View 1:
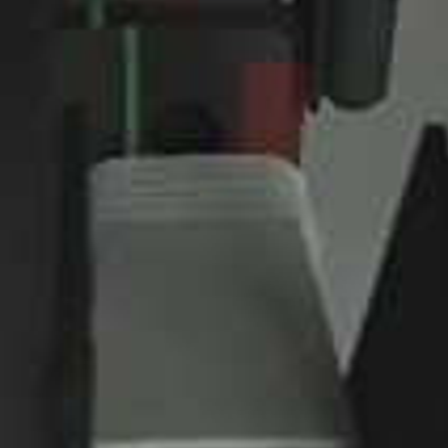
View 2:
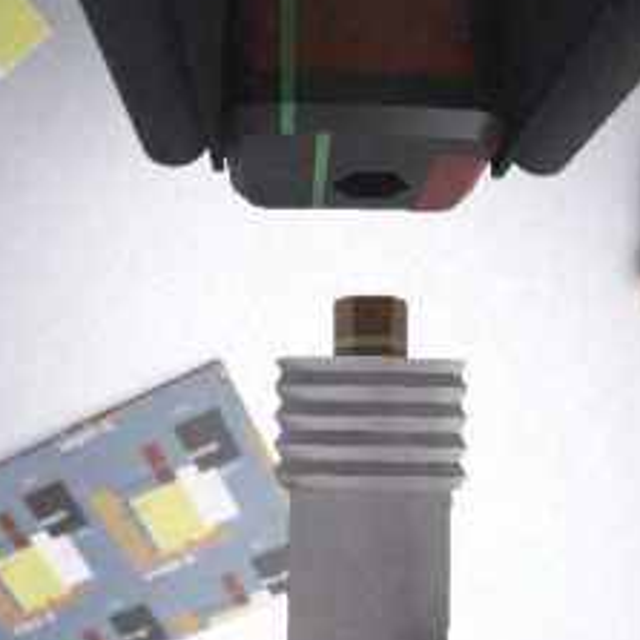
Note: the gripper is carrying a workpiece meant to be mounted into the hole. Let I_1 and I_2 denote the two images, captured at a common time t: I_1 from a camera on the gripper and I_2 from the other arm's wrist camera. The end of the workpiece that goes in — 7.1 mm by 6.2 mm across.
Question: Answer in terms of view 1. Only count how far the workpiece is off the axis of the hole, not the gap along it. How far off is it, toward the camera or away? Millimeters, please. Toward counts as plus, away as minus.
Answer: -1.8 mm
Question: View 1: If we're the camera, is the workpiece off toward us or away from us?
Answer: away from us
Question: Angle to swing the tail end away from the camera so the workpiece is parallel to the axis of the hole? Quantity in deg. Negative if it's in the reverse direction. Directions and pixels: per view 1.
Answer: -5.4
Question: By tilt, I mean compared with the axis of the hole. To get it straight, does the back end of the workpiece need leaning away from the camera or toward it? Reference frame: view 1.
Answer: Toward the camera
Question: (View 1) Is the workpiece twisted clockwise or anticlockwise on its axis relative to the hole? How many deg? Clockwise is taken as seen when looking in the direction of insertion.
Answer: Anticlockwise, 3.4°
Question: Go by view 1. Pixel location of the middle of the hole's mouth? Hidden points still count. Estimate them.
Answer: [186, 133]
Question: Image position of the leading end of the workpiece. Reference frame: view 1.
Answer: [190, 185]
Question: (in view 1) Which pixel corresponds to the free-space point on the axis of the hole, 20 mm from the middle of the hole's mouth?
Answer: [198, 200]
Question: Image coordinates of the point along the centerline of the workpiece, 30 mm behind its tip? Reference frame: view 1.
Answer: [210, 359]
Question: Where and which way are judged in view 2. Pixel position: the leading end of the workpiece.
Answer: [370, 299]
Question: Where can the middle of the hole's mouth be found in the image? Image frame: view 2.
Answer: [371, 185]
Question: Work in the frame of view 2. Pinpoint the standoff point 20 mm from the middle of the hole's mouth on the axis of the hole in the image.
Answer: [374, 390]
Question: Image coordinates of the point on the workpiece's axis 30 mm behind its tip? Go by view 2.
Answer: [366, 614]
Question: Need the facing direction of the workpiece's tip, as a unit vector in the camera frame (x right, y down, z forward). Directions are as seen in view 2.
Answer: [0.01, -1.00, -0.05]
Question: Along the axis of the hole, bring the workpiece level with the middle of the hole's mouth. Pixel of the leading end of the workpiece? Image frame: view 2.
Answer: [368, 192]
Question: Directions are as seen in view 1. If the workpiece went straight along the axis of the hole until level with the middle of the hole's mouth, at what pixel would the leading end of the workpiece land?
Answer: [184, 150]
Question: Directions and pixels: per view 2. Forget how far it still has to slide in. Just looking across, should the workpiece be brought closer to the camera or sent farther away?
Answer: closer
